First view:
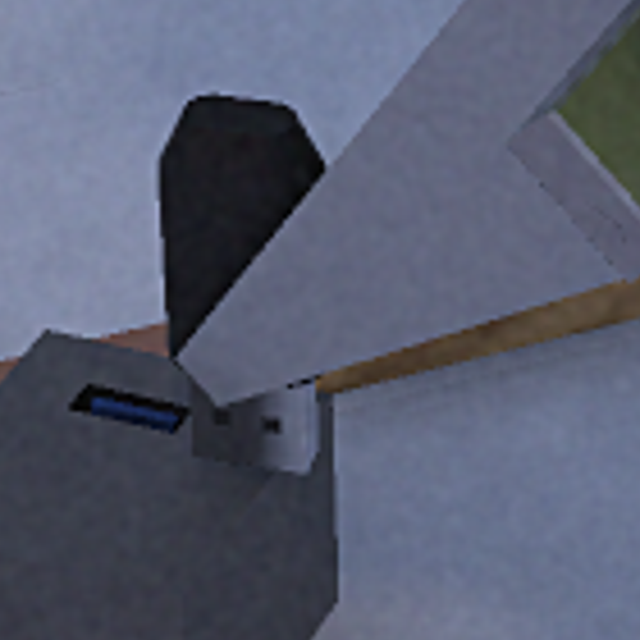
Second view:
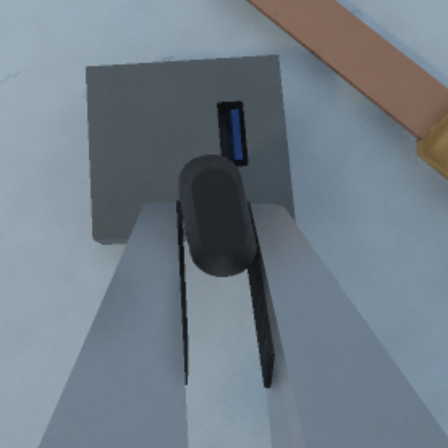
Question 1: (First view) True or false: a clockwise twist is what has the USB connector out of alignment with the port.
False
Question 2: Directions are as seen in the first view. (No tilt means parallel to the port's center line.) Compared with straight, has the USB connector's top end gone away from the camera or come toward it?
Toward
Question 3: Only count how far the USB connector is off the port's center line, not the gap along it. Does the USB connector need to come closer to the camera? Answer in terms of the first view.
No.
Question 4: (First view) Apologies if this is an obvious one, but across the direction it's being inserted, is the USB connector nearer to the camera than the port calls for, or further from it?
nearer
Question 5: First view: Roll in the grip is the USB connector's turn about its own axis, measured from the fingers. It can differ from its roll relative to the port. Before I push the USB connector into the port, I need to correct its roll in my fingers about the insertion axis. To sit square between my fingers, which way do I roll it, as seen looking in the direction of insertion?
Clockwise
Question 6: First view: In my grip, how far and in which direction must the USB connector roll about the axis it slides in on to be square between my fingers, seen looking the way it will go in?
11° clockwise
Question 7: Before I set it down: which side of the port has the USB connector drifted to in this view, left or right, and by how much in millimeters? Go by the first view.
Right, 13 millimeters
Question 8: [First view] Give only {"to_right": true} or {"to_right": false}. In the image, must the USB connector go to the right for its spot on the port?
{"to_right": false}
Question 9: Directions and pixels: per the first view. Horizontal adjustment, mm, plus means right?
-13 mm
